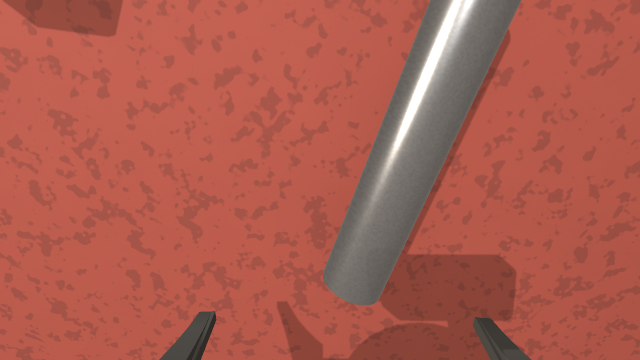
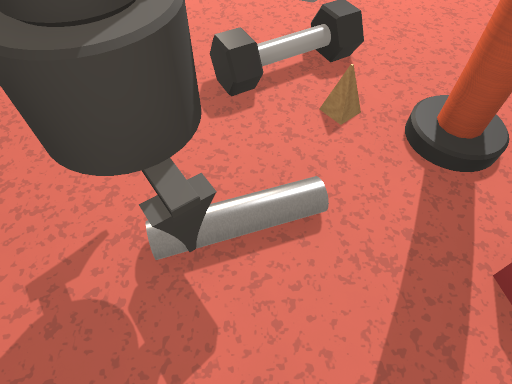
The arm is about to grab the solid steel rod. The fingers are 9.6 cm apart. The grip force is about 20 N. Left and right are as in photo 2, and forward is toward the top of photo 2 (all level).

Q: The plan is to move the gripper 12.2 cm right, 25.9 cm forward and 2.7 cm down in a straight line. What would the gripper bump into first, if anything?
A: The dumbbell
